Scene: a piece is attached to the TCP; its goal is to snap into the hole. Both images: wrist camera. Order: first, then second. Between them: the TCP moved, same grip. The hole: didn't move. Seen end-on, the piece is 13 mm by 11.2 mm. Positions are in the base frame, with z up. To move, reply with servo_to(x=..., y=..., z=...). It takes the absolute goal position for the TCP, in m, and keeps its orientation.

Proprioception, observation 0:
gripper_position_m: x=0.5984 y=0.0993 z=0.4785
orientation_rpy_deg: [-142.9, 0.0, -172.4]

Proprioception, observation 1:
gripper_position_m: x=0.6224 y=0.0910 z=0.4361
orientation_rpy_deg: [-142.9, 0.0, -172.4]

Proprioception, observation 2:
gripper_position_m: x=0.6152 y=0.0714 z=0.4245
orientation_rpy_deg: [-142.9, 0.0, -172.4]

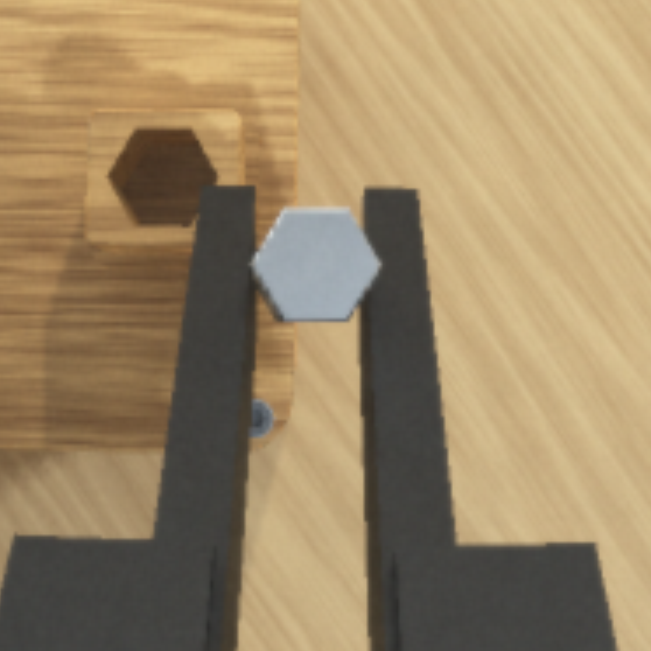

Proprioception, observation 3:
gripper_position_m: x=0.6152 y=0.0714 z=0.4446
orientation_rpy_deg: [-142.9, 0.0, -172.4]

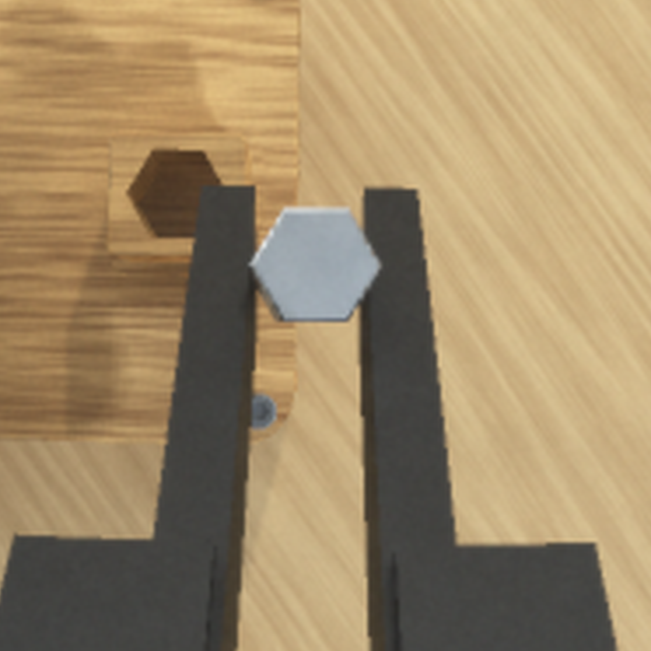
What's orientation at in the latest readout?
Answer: [-142.9, 0.0, -172.4]
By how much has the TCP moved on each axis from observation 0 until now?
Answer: x=0.0168 y=-0.0279 z=-0.0339
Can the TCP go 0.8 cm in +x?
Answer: servo_to(x=0.6232, y=0.0714, z=0.4446)
